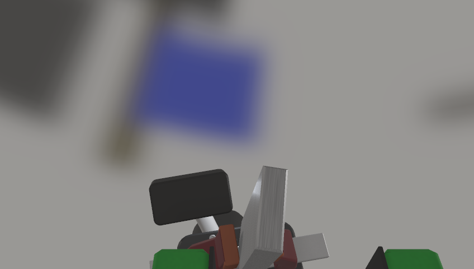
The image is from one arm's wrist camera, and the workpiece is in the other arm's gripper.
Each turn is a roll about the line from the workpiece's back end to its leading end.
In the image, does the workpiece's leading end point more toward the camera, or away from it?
Toward

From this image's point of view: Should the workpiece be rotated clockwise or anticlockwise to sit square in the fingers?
Anticlockwise
